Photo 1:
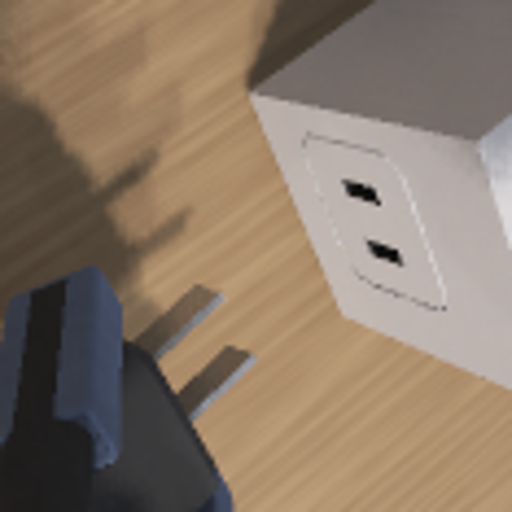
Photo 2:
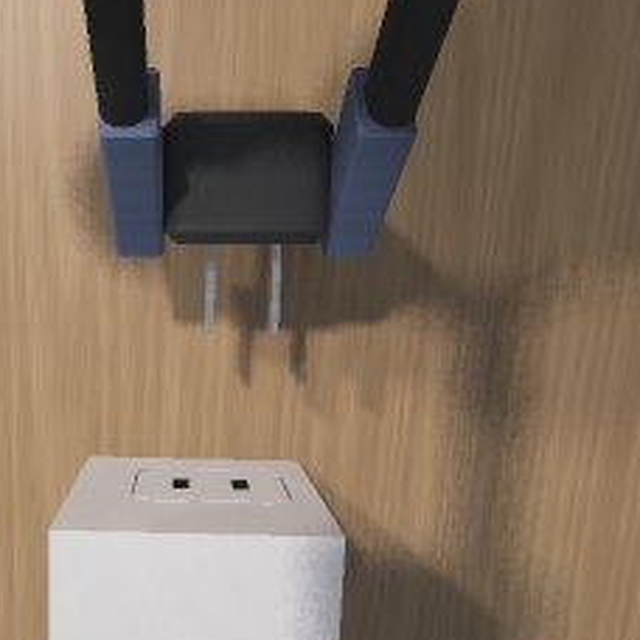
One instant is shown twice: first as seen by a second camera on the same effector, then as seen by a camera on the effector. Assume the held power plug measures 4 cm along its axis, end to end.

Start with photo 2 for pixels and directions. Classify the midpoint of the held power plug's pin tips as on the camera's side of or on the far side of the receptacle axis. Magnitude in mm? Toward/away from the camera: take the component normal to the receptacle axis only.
4 mm to the camera's side

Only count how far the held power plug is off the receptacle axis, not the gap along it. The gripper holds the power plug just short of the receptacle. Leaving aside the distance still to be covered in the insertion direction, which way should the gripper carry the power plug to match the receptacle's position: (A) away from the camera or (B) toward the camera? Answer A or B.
A

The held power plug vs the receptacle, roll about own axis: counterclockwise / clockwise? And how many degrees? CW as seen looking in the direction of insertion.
0.0°

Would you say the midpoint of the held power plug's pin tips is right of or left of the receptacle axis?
right

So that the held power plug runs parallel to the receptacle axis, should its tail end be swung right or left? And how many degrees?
1.1° right

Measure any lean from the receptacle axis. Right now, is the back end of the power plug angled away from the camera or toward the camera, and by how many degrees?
Toward the camera, 5.7 degrees

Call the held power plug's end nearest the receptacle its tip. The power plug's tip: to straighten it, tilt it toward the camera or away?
Toward, by 5.7°.

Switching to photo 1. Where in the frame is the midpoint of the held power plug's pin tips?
x=228, y=321

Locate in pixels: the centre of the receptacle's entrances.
x=372, y=222

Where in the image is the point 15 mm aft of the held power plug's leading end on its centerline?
x=160, y=384

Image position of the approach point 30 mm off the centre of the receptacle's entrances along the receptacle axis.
x=239, y=328

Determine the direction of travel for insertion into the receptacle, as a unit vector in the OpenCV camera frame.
[0.76, -0.59, 0.27]

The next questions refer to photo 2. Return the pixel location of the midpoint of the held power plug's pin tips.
x=240, y=332

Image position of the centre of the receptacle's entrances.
x=210, y=484

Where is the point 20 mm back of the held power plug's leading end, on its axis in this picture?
x=243, y=229

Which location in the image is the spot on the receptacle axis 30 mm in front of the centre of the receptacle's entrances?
x=214, y=343

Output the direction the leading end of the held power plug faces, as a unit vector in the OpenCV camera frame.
[0.00, 0.96, 0.27]

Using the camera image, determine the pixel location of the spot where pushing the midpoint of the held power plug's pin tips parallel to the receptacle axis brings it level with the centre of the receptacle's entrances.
x=235, y=489

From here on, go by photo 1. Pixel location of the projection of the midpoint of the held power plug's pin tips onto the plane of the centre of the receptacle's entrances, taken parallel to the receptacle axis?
x=379, y=203

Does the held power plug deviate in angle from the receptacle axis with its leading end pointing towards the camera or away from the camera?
away

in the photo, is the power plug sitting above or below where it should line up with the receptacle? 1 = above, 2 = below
1

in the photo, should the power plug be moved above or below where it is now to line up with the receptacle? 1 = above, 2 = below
2
